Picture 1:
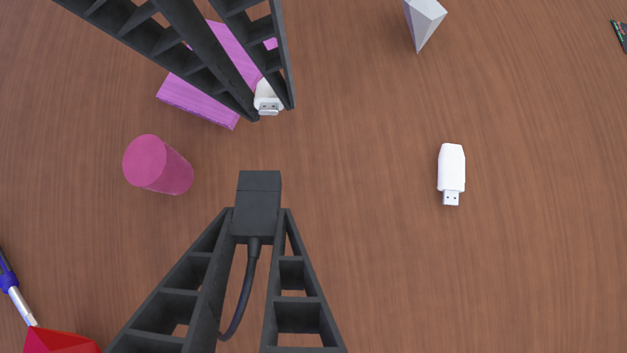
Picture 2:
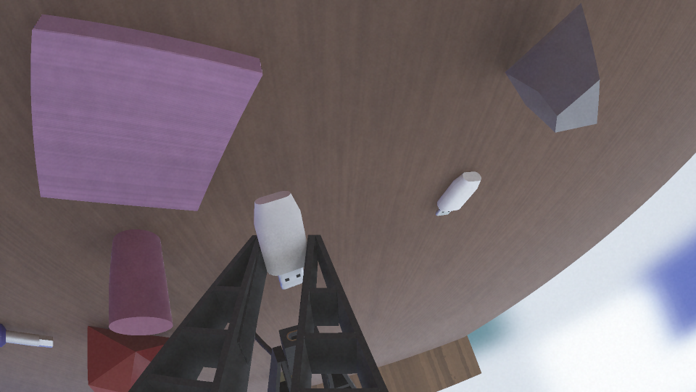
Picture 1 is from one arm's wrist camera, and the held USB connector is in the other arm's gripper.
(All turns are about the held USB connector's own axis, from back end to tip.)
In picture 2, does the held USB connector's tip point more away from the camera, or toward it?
Away
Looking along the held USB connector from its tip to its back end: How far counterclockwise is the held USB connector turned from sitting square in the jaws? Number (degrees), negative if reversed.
-26
